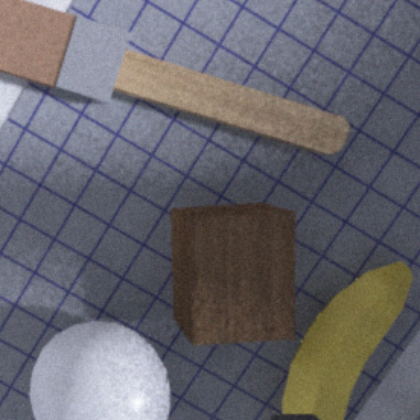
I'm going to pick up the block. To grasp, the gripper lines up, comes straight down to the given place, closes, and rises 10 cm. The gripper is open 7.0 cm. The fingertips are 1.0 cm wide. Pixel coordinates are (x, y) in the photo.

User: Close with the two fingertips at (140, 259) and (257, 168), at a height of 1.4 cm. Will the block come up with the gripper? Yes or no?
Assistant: No
